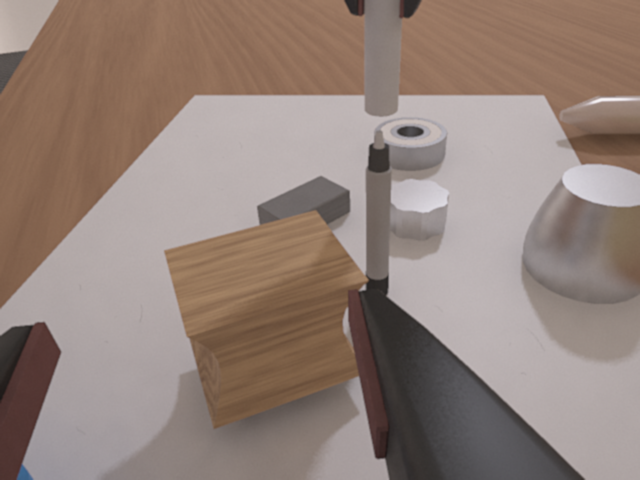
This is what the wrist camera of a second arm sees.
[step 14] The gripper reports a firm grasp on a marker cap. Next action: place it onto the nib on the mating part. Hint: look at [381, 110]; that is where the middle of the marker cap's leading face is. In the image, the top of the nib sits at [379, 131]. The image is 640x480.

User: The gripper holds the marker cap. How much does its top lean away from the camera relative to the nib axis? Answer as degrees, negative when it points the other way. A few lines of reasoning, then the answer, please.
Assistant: If it were straight, the marker cap would be seen about 68° from end-on
It's seen about 66° from end-on
Its top leans 68 - 66 = 2° closer to the camera, so its lower end points farther from the camera
So: -2

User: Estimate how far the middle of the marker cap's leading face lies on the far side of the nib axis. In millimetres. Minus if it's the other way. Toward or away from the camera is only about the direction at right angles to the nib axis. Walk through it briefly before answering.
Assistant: Lower end at [381, 110], nib at [379, 131]
Gap along the axis ≈ 5.1 mm
Pushed straight on, it lands at [380, 123]
Its miss has a component of 7.8 px farther from the camera
Scale that way ≈ 1.2 px/mm
Offset = 7.8 / 1.2 = 6.5 mm
So: 6.5

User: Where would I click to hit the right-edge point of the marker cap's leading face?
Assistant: [398, 109]

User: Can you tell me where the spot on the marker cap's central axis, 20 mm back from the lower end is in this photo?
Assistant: [382, 51]

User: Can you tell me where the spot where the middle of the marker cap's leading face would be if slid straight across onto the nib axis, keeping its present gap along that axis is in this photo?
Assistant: [379, 117]

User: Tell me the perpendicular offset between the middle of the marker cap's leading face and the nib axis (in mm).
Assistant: 6.5
